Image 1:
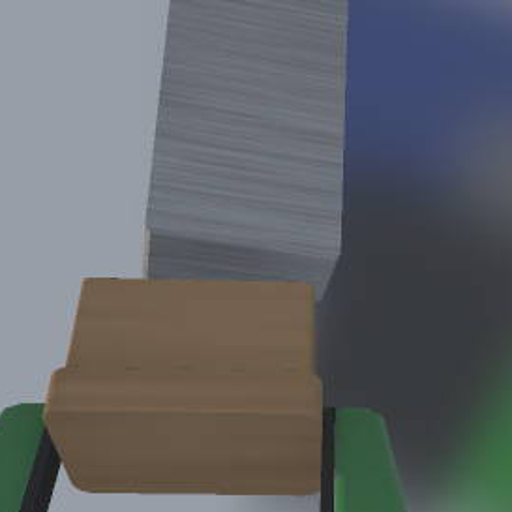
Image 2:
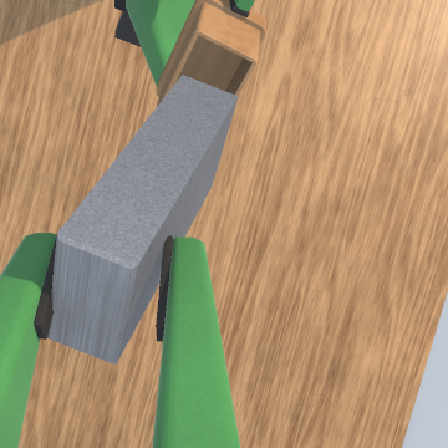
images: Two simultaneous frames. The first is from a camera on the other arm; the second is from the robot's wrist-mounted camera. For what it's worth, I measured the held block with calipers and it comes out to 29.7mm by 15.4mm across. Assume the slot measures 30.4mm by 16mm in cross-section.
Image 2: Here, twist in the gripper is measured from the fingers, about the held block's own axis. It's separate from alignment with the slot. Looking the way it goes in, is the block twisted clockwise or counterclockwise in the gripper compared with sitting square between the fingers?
It's twisted clockwise in the gripper.
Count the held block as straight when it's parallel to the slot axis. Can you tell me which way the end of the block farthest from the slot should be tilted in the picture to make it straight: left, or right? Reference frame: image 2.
Right
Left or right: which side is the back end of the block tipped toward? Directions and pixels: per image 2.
Left
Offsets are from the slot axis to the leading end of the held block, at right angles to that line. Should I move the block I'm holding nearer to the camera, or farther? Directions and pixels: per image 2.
I should move it nearer.
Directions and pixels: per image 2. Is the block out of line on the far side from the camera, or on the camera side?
On the far side from the camera, 4 mm.
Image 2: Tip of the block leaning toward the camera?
No
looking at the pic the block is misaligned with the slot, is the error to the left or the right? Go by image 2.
to the right
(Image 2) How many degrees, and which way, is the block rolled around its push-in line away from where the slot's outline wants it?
12° counterclockwise.
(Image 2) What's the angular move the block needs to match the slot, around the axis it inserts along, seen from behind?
12 degrees clockwise
